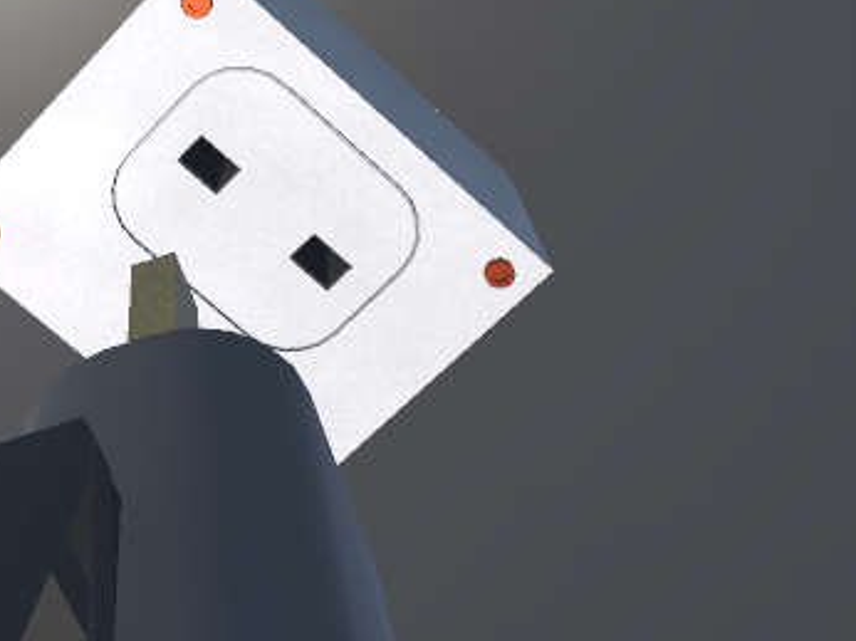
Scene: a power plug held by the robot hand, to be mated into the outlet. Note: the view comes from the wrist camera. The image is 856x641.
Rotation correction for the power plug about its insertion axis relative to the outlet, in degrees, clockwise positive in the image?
-30
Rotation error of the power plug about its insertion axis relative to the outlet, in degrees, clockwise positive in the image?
+30
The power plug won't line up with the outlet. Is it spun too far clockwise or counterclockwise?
It's spun 30° too far clockwise.
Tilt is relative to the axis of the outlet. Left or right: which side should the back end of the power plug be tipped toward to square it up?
Left
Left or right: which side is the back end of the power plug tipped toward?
Right
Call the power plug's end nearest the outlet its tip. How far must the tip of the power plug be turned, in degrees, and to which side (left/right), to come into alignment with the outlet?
10 degrees, right
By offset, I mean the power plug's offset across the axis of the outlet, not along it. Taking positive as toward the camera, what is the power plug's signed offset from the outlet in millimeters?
+6.1 mm
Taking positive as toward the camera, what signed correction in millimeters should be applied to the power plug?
-6.1 mm
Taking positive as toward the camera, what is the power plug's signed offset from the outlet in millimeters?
+6.1 mm
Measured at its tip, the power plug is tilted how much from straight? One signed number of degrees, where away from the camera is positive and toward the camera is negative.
-5°
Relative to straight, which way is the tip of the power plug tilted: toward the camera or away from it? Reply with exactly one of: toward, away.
toward
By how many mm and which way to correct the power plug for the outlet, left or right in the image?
3.5 mm right
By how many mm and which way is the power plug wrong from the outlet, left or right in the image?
3.5 mm left
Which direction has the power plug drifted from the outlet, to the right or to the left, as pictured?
It has drifted to the left.
